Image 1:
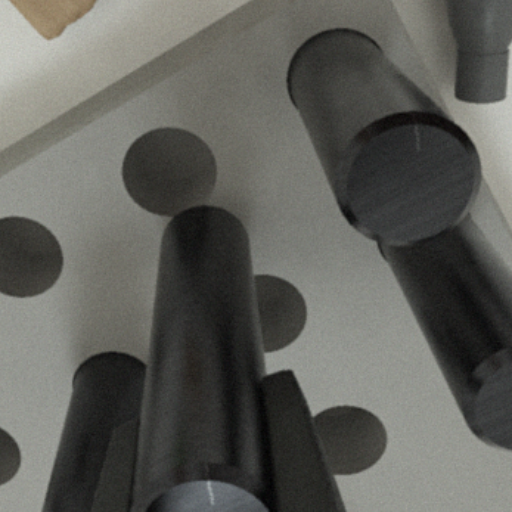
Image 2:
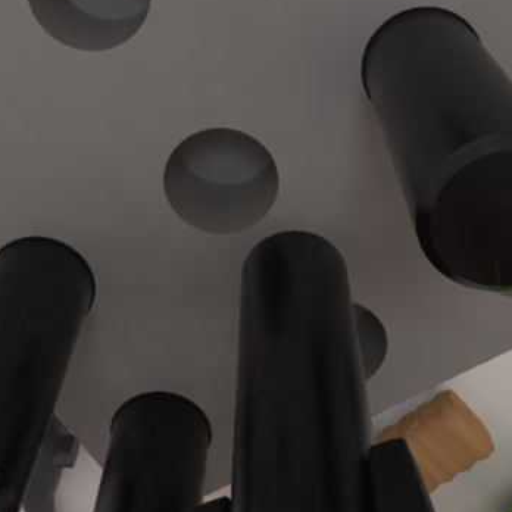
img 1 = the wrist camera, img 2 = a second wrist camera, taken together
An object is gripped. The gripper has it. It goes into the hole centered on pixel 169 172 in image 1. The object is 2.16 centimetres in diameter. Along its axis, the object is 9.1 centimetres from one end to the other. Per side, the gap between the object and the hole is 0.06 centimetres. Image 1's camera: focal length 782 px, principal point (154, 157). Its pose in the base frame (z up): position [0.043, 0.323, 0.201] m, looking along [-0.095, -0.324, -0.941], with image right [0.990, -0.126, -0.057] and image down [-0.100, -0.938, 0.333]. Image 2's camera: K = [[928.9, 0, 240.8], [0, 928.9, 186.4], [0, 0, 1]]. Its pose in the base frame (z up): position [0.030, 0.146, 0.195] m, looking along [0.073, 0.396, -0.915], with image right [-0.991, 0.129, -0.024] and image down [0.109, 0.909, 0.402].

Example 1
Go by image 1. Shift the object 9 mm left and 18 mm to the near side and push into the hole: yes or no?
Yes. It's already straight, so go ahead.
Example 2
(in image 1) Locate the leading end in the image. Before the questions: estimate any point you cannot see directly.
(205, 243)
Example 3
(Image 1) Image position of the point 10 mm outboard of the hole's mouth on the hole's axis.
(167, 188)
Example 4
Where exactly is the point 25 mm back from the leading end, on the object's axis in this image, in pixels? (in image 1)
(205, 294)
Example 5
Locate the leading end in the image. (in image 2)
(294, 274)
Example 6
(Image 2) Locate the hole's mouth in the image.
(333, 345)
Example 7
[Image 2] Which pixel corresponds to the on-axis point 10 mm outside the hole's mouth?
(337, 373)
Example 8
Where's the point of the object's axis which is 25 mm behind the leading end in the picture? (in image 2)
(297, 342)
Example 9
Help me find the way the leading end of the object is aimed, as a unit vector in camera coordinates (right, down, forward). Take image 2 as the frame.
[0.02, -0.40, 0.92]
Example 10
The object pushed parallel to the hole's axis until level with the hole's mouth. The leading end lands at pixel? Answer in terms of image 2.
(293, 271)
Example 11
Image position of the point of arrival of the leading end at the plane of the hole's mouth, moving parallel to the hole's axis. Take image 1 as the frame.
(205, 241)
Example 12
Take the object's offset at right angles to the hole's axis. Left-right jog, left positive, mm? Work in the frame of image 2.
-7 mm
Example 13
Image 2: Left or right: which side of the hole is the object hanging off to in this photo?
left
